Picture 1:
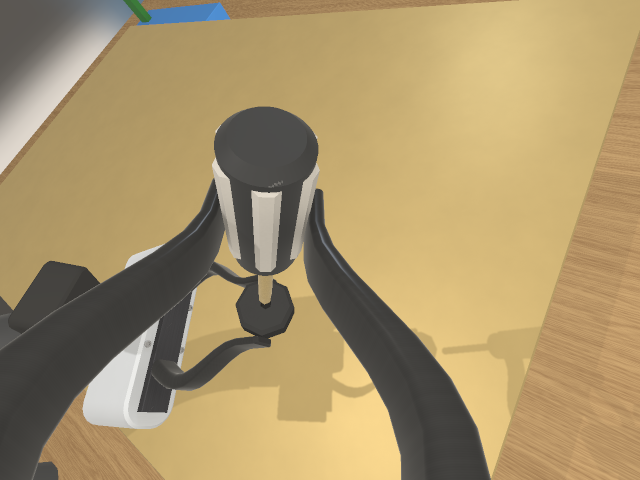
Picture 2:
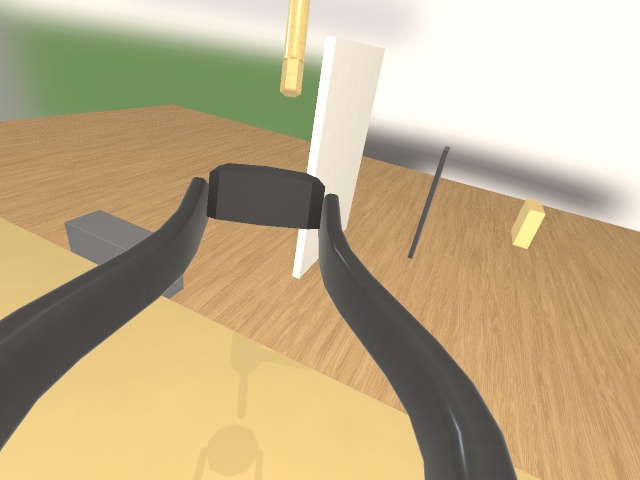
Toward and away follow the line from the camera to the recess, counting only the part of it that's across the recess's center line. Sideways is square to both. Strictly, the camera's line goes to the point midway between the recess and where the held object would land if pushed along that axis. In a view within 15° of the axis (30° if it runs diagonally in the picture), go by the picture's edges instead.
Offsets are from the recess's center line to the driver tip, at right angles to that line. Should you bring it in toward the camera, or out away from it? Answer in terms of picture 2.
In toward the camera
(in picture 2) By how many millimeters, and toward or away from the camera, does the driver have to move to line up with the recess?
2 mm toward the camera.
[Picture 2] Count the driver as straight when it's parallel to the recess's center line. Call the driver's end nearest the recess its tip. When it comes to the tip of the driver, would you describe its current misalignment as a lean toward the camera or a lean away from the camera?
Toward
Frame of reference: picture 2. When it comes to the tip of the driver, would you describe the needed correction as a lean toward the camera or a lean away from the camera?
Away
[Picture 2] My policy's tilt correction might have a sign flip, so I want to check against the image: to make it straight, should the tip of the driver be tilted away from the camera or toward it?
The tip should be tilted away from the camera.
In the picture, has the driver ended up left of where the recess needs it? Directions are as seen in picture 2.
No
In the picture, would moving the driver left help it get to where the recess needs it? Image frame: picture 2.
Yes
